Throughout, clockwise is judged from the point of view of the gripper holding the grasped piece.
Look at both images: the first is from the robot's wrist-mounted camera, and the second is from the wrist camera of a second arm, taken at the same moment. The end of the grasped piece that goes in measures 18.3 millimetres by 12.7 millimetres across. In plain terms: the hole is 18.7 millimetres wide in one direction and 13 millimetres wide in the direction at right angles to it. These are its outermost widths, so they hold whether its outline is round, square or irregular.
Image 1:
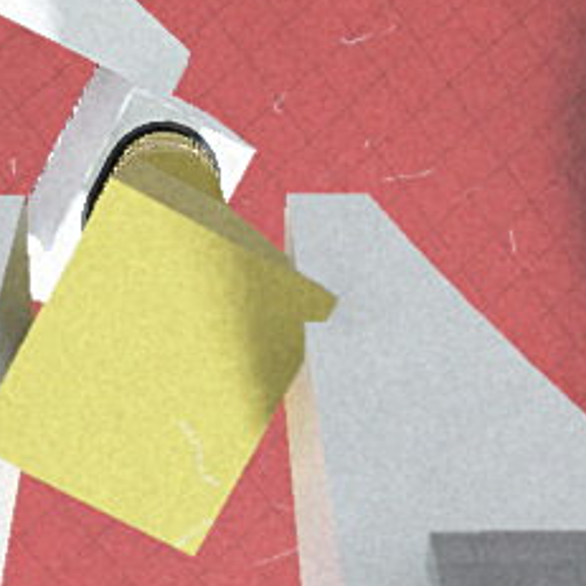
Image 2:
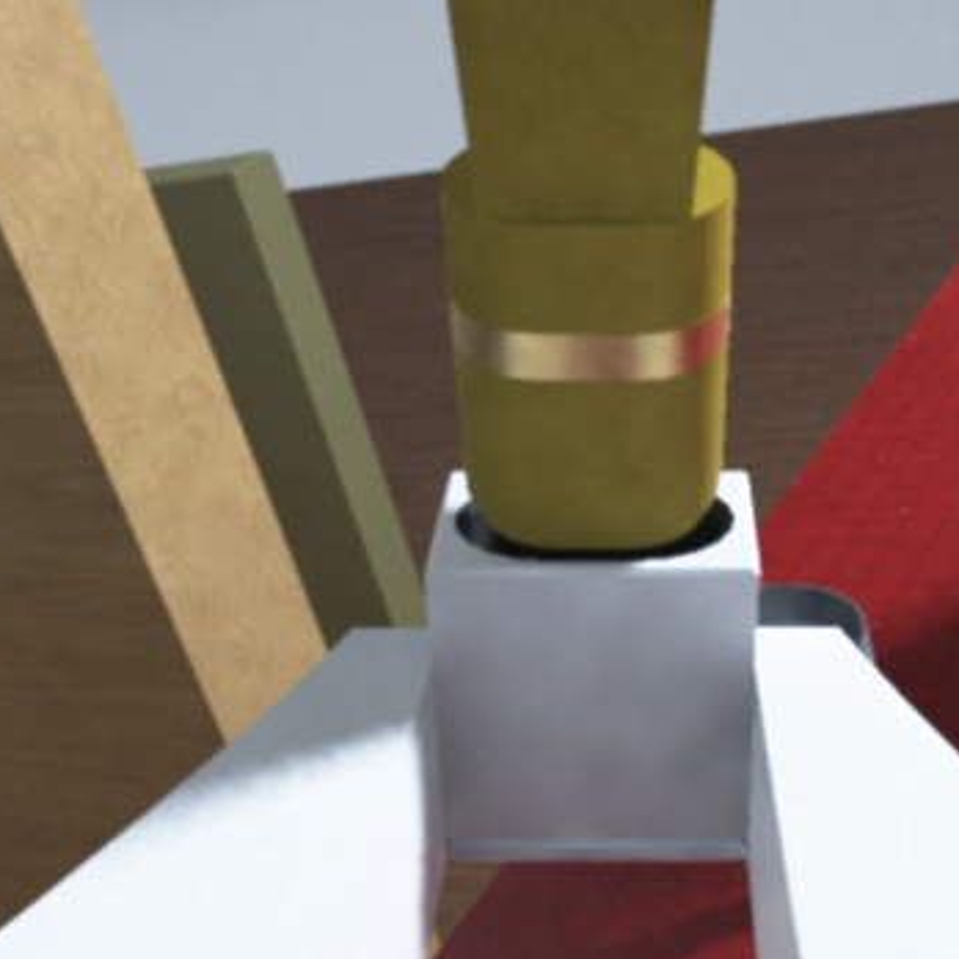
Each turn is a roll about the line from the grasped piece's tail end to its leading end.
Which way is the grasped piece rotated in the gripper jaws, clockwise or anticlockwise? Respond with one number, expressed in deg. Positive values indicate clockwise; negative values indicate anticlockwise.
29
